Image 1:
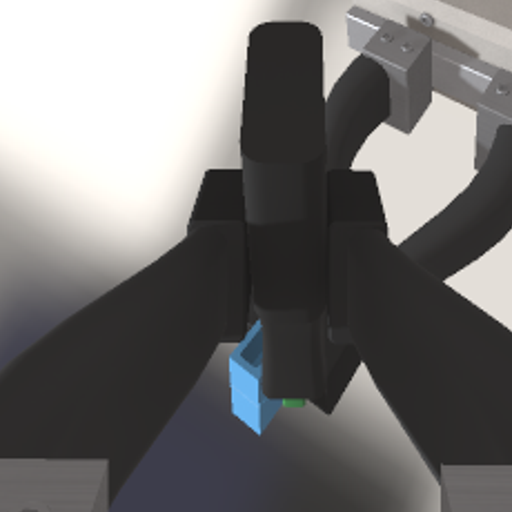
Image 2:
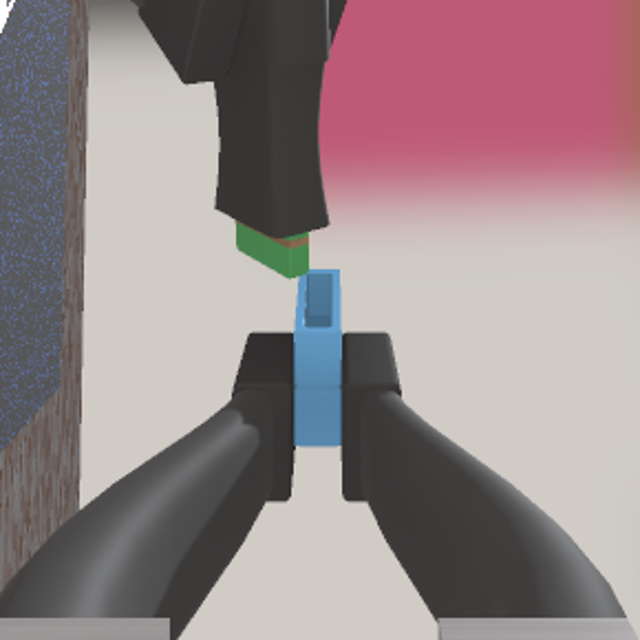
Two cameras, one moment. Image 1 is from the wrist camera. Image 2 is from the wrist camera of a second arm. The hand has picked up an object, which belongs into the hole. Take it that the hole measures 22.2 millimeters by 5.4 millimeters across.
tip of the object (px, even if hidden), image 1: [294, 356]
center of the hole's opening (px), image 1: [276, 324]
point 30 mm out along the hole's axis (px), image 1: [275, 242]
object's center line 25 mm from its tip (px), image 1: [292, 293]
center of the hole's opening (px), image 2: [318, 298]
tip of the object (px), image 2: [271, 260]
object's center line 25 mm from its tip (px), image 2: [267, 141]
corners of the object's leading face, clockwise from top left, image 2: [237, 249], [255, 244], [309, 273], [289, 279]
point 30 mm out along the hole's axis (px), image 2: [318, 153]
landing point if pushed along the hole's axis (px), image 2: [271, 284]
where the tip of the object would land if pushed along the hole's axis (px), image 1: [295, 369]
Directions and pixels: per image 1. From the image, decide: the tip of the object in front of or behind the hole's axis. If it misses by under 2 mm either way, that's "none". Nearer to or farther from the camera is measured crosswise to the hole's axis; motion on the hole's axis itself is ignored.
in front
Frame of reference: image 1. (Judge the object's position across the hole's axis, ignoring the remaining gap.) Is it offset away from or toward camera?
Toward
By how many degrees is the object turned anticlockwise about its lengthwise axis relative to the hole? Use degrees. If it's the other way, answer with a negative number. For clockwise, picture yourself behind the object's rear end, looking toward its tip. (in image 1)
36.0
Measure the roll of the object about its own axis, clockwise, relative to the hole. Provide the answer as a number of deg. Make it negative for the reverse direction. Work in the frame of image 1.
-36.0
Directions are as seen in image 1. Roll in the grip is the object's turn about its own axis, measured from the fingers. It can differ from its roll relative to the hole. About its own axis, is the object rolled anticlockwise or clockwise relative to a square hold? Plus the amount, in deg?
0.0 deg
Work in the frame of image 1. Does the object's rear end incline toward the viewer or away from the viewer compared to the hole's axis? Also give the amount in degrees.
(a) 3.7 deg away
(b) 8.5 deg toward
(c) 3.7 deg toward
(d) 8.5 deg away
c
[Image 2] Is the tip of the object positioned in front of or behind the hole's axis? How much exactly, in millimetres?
behind, 6 mm
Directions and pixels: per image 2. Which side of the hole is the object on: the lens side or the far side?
the far side
